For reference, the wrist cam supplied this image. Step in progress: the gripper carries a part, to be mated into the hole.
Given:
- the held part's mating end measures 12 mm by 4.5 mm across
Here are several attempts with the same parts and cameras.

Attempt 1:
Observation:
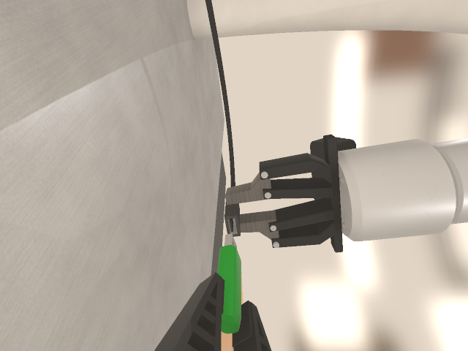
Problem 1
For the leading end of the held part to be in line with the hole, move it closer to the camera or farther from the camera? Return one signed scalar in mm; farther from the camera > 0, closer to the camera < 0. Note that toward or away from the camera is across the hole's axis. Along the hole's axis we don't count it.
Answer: -4.1
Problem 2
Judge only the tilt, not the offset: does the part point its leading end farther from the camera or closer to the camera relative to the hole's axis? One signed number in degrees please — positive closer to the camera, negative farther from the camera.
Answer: +7
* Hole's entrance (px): [232, 226]
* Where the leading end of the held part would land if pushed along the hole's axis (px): [231, 231]
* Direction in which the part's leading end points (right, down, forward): [0.02, -0.46, 0.89]

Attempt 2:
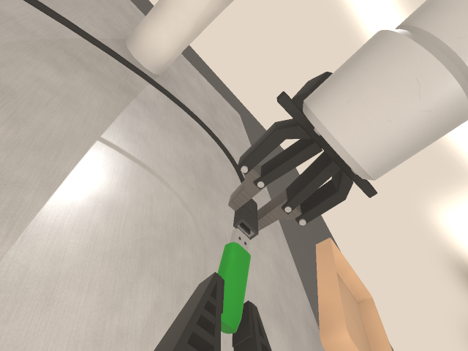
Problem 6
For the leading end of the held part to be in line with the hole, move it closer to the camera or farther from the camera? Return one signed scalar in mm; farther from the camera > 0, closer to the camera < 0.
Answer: +4.0
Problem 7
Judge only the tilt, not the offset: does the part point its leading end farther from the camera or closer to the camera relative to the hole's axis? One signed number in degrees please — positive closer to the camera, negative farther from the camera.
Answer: +13
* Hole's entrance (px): [245, 229]
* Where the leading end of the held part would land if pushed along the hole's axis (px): [241, 224]
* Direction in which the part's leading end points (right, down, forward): [0.19, -0.59, 0.78]

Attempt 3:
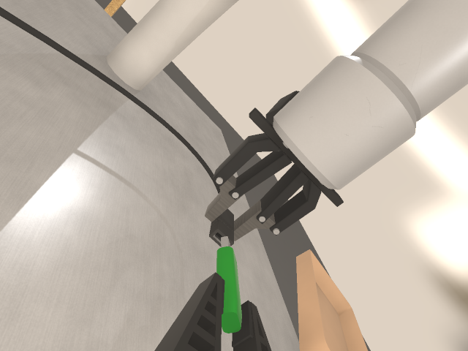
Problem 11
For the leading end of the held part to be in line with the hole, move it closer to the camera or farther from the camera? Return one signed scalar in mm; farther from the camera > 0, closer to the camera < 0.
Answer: +3.7
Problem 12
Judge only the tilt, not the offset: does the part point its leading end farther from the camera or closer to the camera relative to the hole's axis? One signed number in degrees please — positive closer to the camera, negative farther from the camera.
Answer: +3
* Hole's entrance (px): [221, 239]
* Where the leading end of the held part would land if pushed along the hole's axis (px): [226, 235]
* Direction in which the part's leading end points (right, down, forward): [-0.06, -0.40, 0.91]

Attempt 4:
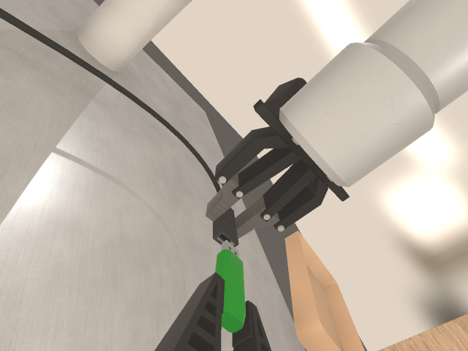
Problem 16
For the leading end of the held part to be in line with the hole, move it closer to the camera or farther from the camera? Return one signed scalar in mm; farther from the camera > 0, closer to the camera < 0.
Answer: -3.2
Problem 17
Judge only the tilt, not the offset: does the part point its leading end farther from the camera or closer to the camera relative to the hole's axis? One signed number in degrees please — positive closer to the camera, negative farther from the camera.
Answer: -5
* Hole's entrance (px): [225, 241]
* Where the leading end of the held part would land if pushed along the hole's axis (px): [230, 244]
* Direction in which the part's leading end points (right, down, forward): [0.00, -0.34, 0.94]

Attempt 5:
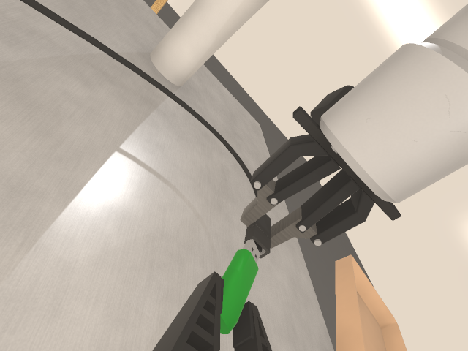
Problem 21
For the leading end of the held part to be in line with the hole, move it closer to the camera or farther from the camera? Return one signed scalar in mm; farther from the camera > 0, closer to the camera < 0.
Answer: +2.0
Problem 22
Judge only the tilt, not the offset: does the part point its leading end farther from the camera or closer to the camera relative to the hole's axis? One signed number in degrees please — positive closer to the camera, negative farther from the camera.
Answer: +4
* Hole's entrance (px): [257, 247]
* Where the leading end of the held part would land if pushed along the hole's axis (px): [254, 244]
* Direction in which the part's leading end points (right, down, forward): [0.38, -0.39, 0.84]
